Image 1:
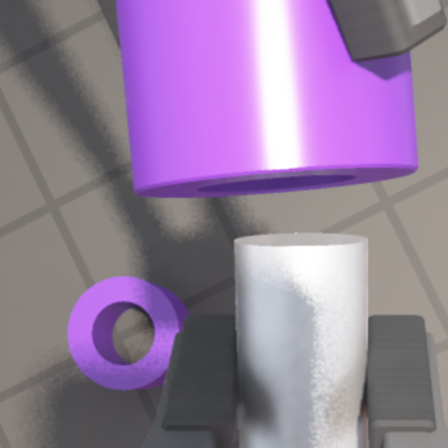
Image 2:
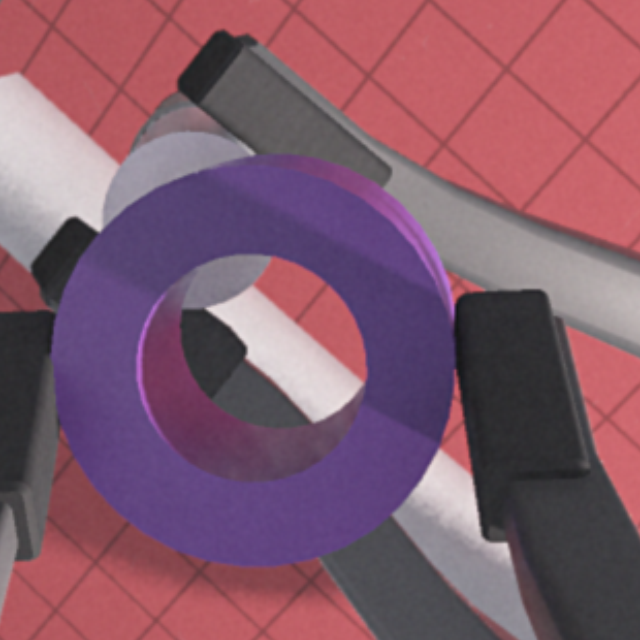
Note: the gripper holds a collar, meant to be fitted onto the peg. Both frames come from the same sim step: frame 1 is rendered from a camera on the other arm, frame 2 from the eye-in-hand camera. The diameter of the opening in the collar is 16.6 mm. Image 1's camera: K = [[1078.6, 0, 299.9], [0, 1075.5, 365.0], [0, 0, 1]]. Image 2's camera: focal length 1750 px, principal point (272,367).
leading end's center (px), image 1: (276,184)
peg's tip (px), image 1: (300,239)
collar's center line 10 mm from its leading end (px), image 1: (268,85)
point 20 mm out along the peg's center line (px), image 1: (298,58)
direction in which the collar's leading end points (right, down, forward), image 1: [0.08, 0.99, 0.10]
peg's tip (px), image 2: (191,221)
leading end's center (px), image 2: (278,330)
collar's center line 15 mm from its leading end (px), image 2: (258,358)
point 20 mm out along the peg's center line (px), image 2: (188,246)
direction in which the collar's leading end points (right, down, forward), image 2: [0.10, -0.16, 0.98]
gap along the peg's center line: 6.9 mm
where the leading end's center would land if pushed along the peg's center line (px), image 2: (275,318)
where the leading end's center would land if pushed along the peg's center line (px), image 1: (277,250)

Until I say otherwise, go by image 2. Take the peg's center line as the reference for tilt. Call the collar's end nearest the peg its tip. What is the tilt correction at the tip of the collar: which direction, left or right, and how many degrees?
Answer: Left, 8°

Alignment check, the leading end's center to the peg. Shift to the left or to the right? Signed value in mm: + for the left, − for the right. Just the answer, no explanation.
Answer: 7.3

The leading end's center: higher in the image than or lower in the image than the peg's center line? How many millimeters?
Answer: lower, 8.5 mm
